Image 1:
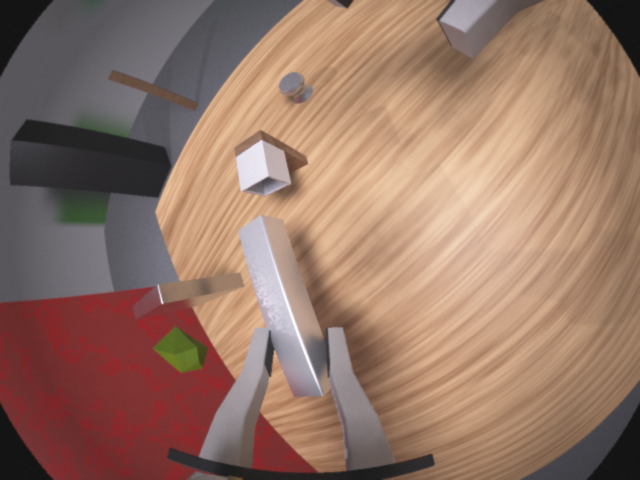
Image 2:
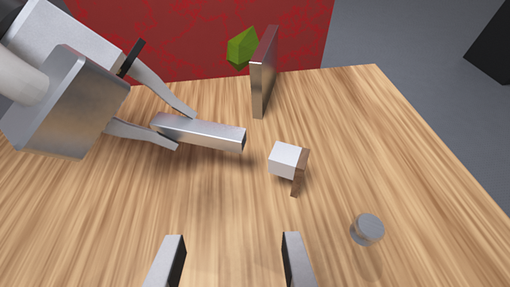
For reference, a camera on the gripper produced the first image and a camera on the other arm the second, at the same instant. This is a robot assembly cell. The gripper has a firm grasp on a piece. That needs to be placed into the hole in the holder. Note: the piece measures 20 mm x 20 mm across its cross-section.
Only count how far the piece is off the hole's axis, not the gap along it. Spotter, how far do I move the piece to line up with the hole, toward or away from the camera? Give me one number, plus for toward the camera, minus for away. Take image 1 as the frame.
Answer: -16 mm
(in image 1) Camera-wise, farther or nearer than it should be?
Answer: Nearer
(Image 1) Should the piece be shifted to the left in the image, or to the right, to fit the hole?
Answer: It should be shifted to the right.
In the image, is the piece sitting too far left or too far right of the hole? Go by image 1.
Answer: Left
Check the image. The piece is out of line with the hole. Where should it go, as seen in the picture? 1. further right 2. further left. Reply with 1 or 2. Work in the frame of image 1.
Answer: 1
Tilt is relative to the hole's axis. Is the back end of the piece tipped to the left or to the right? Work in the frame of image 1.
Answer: right
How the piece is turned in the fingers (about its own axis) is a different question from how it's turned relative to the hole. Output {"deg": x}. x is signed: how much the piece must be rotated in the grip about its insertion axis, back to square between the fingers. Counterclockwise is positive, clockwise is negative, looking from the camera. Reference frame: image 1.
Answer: {"deg": -31}
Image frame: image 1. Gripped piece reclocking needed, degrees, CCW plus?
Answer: -31°
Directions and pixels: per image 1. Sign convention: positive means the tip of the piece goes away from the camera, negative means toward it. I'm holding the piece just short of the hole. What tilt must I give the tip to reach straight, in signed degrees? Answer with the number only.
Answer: -8
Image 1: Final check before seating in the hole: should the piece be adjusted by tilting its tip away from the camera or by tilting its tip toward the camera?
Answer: It should be adjusted by tilting its tip 8° toward the camera.
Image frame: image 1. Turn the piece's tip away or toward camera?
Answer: toward
